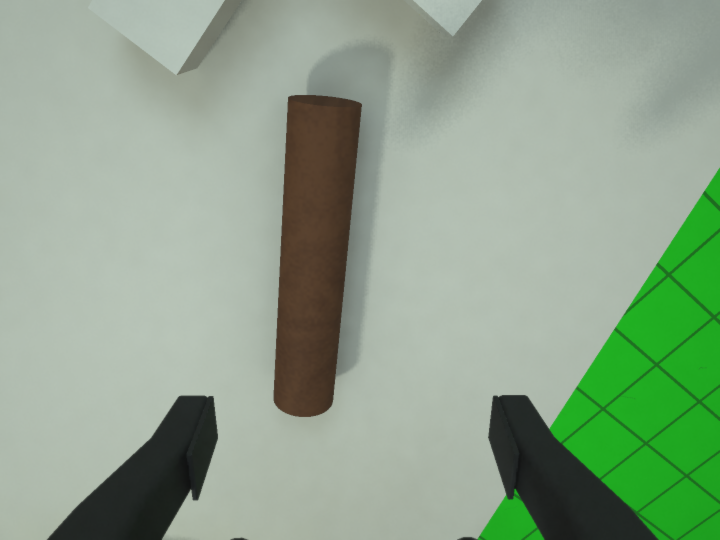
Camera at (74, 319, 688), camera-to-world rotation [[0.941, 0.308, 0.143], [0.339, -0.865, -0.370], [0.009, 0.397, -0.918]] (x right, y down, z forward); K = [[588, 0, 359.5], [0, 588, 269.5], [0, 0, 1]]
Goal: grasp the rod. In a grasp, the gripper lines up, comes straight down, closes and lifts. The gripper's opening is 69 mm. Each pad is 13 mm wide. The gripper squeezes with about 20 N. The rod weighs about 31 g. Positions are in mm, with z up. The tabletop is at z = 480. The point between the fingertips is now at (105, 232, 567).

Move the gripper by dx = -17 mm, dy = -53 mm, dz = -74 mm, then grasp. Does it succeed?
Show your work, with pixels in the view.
Open fingertips: (180, 392) and (355, 391)
Their height above the table: 13 mm
Way in: clear.
The fingers overlap it by 11 mm from their tips.
Width at the pads: 25 mm
Once gripped, the pads press on it about 15° from head-on.
Weight: about 31 g
Center of mass: (313, 265), 55 mm horizontally from the middle of where it's gripped
The pads can hold that.
Answer: Yes

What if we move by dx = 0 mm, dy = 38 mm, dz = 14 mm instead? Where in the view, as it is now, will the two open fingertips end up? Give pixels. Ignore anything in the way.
(247, 318) and (582, 318)

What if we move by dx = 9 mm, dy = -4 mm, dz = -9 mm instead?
(252, 414) and (506, 413)

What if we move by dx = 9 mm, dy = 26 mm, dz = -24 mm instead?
(289, 296) and (540, 296)

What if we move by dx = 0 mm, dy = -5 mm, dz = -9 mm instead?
(218, 411) and (474, 411)

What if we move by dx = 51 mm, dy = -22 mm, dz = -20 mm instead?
(371, 476) and (594, 475)

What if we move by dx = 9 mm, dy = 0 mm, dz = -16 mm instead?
(261, 390) and (509, 390)

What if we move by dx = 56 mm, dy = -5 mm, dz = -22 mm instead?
(406, 434) and (633, 433)

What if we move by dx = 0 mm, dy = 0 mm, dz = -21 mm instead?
(232, 370) and (475, 370)
